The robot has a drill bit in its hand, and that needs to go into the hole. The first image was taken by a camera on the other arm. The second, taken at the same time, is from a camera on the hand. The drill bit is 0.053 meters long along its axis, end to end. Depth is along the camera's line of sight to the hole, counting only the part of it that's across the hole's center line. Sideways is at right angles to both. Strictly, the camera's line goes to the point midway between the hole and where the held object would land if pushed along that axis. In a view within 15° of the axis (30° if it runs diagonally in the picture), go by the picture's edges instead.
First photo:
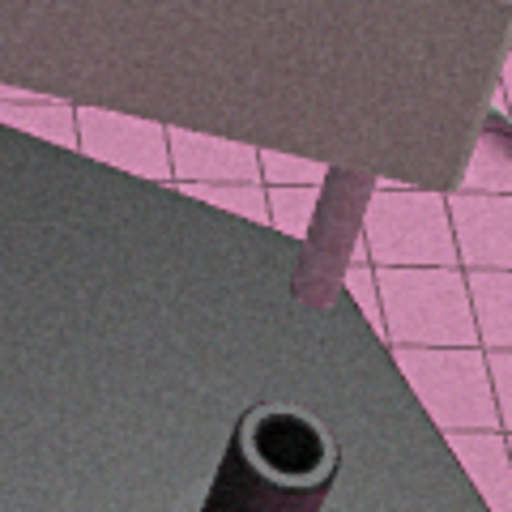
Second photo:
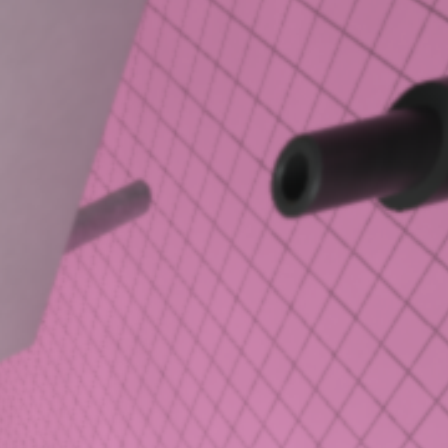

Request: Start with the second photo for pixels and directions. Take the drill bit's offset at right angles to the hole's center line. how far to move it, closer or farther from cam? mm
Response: farther, 1.9 mm
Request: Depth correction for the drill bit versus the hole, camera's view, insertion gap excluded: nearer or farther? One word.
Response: farther
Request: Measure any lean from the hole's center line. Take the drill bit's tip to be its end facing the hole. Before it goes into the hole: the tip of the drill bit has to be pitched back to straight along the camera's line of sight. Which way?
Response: Toward the lens
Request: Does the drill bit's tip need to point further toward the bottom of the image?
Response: Yes
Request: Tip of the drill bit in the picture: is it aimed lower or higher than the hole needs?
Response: higher
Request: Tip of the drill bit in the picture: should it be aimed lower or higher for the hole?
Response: lower
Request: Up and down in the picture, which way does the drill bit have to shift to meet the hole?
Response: Down
